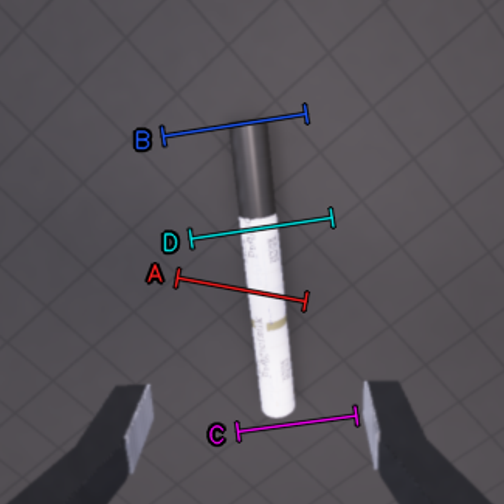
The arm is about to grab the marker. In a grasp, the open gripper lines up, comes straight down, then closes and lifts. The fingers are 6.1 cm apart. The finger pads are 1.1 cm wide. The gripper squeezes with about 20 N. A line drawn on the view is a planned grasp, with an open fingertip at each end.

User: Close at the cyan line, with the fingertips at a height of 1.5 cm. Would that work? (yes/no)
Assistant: no
